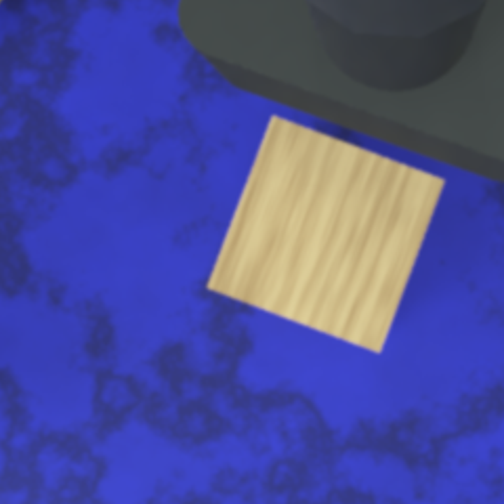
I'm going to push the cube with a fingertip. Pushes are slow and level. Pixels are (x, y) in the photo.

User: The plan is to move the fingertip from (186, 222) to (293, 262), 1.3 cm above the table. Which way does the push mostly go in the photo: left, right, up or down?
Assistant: right

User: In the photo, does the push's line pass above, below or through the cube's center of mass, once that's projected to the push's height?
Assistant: Below it

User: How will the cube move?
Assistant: It slides, and turns counterclockwise by about 10° (seen from above).
